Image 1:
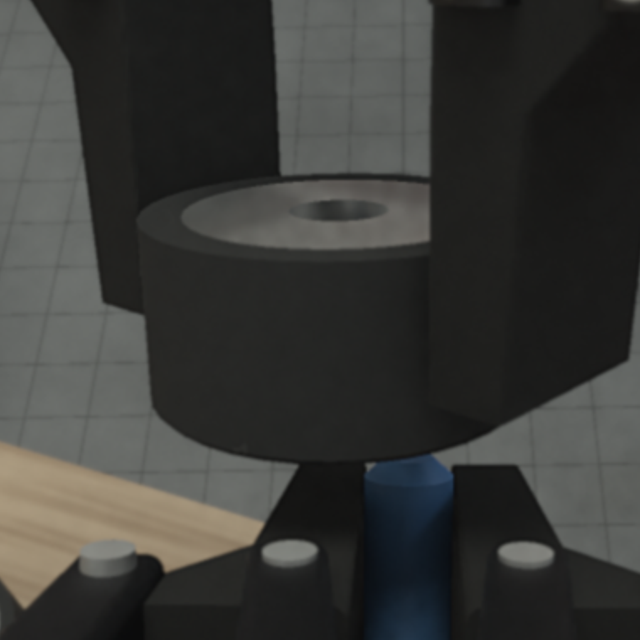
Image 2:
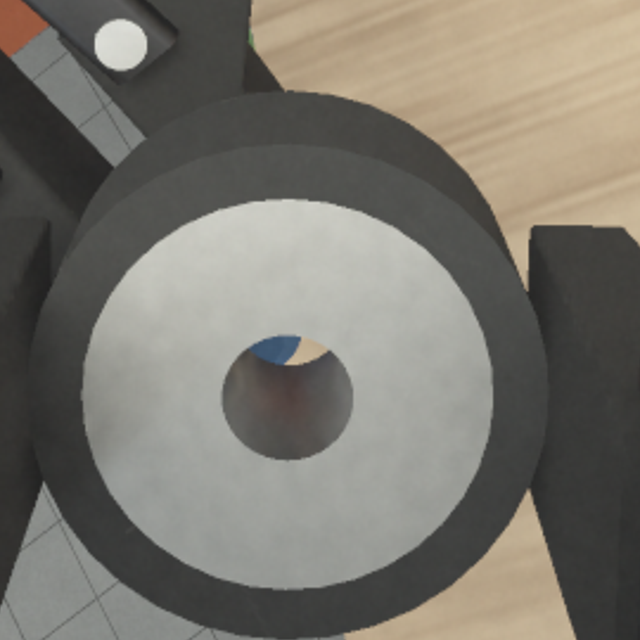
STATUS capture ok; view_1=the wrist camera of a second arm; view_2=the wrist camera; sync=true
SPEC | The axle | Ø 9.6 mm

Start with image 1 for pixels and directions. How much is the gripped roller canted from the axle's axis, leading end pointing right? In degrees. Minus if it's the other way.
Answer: 1
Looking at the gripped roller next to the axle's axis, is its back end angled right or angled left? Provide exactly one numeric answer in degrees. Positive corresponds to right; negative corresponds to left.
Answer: -1
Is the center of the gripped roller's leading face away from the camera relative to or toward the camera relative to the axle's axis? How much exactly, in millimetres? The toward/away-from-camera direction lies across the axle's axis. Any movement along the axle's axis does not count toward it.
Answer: 4.5 mm toward
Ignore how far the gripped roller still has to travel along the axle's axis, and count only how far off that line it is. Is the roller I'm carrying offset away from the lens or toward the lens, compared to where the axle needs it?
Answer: It's offset toward the lens.
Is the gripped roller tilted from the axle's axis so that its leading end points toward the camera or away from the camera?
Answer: Away
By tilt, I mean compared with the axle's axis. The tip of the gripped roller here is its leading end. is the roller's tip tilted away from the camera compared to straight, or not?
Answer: yes
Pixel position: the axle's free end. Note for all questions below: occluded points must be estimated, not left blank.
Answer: [409, 457]
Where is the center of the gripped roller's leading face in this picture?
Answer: [343, 388]
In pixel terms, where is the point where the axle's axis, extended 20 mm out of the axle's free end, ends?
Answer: [410, 272]
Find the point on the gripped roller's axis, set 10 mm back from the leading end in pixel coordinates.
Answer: [341, 295]
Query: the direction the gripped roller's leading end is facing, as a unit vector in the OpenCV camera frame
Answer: [0.00, 0.96, 0.29]
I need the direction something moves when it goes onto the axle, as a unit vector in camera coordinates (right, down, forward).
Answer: [-0.01, 1.00, 0.09]
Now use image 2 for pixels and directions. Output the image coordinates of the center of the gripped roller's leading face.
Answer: [288, 310]
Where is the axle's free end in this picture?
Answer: [253, 343]
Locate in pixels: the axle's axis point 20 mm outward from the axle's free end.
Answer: [276, 473]
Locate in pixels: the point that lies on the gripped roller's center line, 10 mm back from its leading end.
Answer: [288, 354]
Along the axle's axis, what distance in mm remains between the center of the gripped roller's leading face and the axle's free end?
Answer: 8.2 mm
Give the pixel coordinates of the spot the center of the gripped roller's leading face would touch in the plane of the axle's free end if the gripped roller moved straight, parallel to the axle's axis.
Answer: [278, 264]
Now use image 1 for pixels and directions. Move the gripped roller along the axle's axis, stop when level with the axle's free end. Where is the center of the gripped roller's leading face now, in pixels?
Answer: [343, 466]
